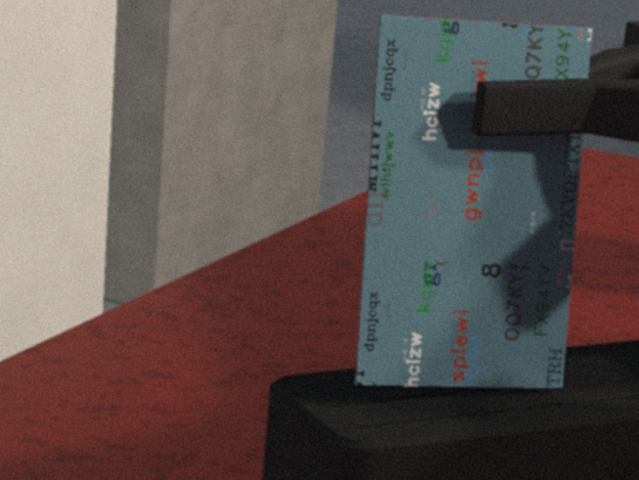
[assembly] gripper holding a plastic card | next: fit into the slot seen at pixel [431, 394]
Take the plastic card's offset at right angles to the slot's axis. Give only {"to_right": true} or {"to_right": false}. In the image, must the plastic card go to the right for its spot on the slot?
{"to_right": false}
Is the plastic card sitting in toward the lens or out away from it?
in
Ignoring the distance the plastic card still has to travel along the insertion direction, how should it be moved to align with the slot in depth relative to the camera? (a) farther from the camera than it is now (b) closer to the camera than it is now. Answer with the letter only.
a
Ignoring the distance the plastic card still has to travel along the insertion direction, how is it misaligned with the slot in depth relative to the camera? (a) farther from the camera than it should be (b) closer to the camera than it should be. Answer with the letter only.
b
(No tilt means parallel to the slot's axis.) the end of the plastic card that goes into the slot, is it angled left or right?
right
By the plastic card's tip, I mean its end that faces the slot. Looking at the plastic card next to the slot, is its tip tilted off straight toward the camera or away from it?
Its tip is tilted off toward the camera.
